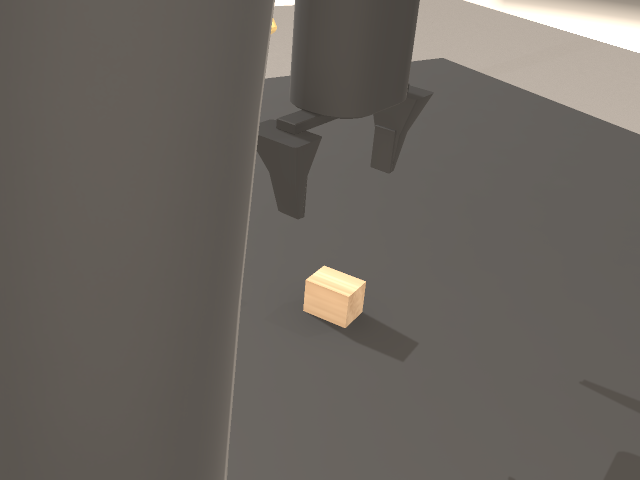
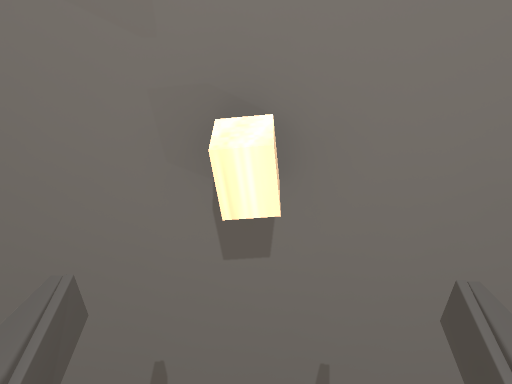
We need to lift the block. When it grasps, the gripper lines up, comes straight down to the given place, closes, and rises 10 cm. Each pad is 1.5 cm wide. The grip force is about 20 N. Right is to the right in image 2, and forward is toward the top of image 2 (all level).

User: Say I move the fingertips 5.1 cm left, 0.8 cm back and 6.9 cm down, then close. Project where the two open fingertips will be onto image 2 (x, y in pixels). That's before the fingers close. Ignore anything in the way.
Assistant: (18, 166) and (245, 168)

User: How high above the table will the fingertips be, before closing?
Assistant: 1.3 cm

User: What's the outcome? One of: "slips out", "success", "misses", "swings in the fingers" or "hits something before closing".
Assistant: hits something before closing
